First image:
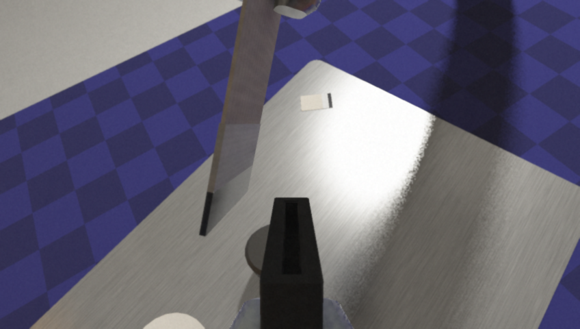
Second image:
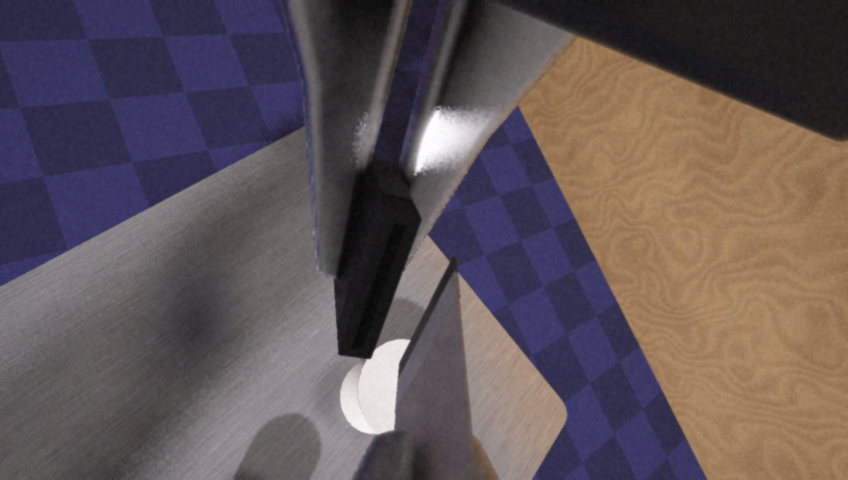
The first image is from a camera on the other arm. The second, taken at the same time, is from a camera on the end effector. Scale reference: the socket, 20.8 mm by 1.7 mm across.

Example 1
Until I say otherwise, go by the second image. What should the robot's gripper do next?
Tilt the held flat cable's tail end 12° right and 4° to the far side, pivoting on its tip. Turn it 4° counterclockwise, as seen from its tail end. Move the held flat cable 5.7 mm left and 4.7 mm to the near side. Then guide it straight in.
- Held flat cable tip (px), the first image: (229, 207)
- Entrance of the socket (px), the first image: (291, 227)
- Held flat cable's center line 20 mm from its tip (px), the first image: (262, 33)
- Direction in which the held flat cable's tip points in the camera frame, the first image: [-0.20, 0.97, 0.12]
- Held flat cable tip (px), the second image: (426, 313)
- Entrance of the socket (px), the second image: (377, 290)
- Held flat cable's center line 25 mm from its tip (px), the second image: (423, 463)
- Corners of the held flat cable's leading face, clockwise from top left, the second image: (451, 257), (455, 259), (403, 362), (399, 361)
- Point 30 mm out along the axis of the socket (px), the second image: (416, 478)
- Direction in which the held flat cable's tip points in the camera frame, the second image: [0.01, -0.43, 0.90]
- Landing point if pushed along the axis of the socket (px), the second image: (423, 305)
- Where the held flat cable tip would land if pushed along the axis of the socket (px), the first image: (229, 223)
